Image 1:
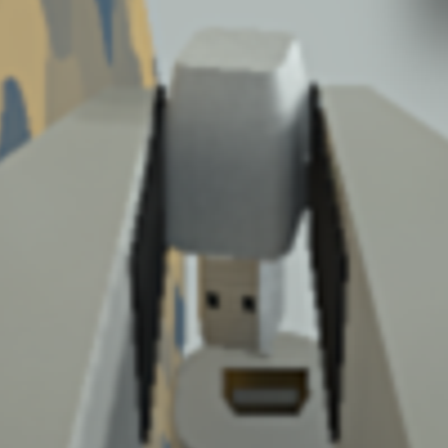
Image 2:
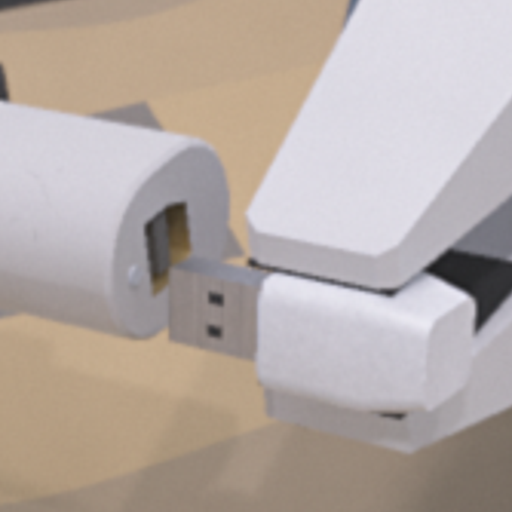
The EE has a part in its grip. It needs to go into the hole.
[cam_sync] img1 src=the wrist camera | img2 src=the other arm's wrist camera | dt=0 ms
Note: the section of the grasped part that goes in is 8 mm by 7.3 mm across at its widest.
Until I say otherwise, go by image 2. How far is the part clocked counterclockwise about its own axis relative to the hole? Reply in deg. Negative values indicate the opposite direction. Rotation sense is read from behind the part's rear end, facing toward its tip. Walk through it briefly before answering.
Across its tip, its midline runs from (186, 330) to (187, 257)
Matched to the hole, that would run from (190, 327) to (182, 260)
So it's rolled about 12° clockwise
=> -12
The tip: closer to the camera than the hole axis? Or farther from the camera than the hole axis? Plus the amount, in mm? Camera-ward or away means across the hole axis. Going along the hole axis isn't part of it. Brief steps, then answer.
Image 2: tip at (186, 293), hole at (168, 244)
Image 1: tip at (238, 329), hole at (266, 391)
Let g be the gap along the axis, d the offset away from image 2's camera, and s the offset downward in image 2
s ≈ 4.6 mm
In image 2 it looks 2.9 mm out along the axis: 0.86 g + 0.51 d - 0.01 s = 2.9
In image 1 it looks 6.1 mm out along the axis: 0.79 g - 0.52 d + 0.34 s = 6.1
Solving: g = 4.5 mm, d = -1.9 mm
=> Closer, 1.9 mm
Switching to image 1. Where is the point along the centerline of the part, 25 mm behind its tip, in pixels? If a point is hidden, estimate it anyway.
(237, 100)
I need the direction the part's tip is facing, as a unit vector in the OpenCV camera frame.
[0.01, 0.93, 0.38]
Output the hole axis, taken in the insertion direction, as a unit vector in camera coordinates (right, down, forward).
[0.01, 0.93, 0.38]
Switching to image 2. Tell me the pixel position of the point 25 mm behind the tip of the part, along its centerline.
(403, 343)
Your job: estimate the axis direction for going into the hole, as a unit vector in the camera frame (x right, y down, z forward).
[-0.85, -0.22, 0.48]
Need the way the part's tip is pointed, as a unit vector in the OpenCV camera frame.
[-0.85, -0.22, 0.48]
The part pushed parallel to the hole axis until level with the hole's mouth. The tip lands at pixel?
(149, 285)
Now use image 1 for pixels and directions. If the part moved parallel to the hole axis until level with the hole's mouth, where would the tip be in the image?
(239, 365)
